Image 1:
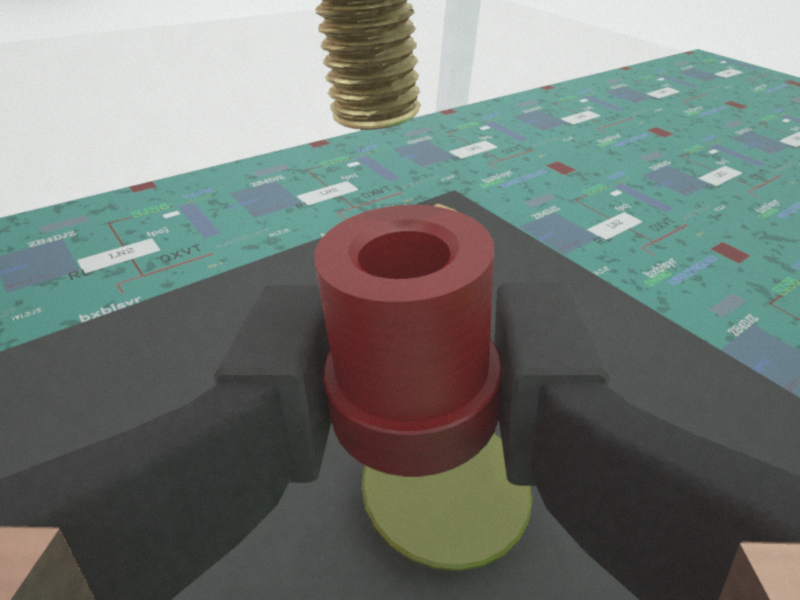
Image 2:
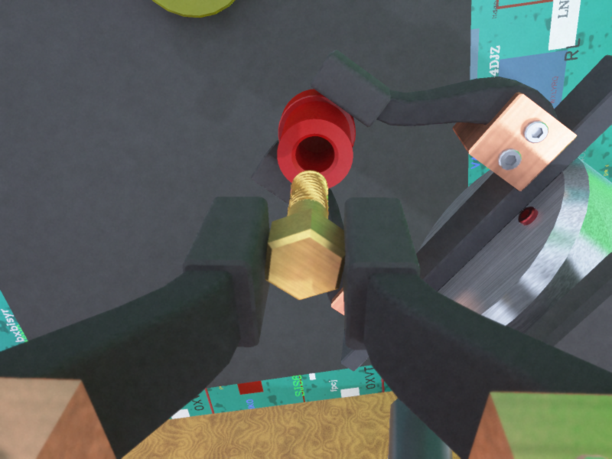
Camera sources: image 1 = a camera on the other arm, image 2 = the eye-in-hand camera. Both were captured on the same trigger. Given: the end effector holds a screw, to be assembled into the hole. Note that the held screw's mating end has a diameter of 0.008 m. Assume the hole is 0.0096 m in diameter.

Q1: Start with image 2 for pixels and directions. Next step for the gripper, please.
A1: Shift the screw 1 mm right and 1 mm closer to the camera. Then push it straight in.
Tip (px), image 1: (376, 113)
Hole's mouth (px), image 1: (403, 247)
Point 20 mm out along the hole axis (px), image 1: (389, 38)
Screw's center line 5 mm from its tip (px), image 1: (369, 54)
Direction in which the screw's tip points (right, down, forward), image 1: [0.08, 0.79, 0.61]
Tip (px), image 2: (309, 186)
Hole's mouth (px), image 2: (314, 156)
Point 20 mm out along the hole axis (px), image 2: (312, 193)
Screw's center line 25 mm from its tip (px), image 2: (305, 255)
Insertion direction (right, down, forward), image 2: [0.05, -0.50, 0.86]
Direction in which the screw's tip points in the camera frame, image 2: [0.04, -0.53, 0.85]
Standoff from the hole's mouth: 14 mm
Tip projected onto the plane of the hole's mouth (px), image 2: (312, 161)
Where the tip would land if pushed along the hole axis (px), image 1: (388, 248)
